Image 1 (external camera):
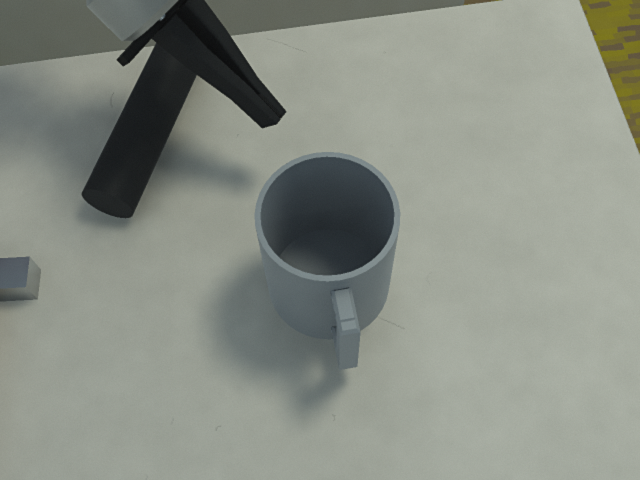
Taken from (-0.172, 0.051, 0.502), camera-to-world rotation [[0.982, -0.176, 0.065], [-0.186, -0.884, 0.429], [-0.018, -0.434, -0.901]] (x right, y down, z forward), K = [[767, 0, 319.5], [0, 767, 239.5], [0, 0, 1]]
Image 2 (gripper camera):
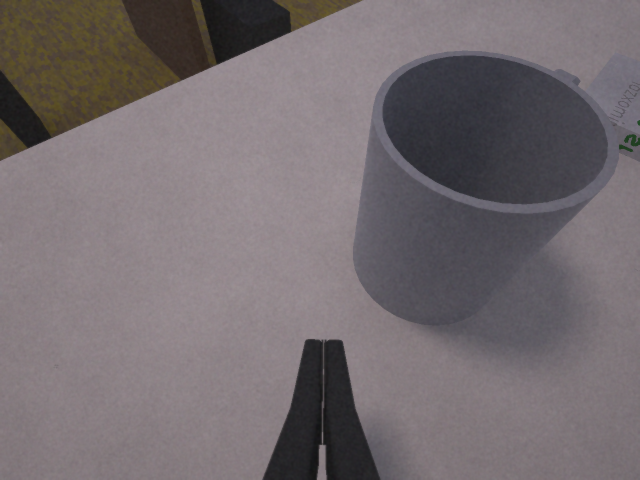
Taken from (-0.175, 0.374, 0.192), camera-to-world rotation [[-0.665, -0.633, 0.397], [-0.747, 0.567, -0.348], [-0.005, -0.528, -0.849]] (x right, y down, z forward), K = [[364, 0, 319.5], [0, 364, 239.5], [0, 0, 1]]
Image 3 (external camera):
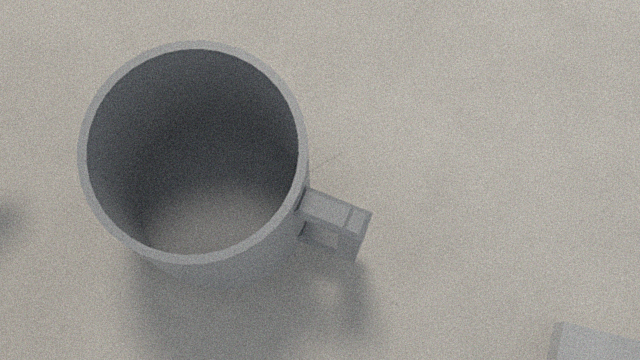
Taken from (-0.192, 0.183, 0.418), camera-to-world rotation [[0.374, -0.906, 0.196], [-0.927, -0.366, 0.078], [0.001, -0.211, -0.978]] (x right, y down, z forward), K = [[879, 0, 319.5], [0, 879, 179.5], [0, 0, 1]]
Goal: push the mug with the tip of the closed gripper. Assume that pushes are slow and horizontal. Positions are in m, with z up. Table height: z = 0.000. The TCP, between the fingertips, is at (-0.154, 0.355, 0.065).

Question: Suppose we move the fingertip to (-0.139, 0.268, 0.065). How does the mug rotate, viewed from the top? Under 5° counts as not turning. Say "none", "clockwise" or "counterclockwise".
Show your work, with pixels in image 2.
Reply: The push goes from (323, 367) to (448, 204).
In image 2, it goes mostly up.
The center of mass is at (451, 207). Projected to the push's height, it's at (465, 180).
The push's line passes through the center of mass.
Pushing up, through the center of mass, slides it with almost no turn.
Answer: none

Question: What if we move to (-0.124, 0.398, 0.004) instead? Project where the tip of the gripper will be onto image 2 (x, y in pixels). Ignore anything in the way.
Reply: (213, 412)

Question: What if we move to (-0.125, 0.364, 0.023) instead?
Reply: (267, 353)

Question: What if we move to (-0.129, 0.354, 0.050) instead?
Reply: (284, 325)

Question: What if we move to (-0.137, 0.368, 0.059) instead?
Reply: (264, 360)
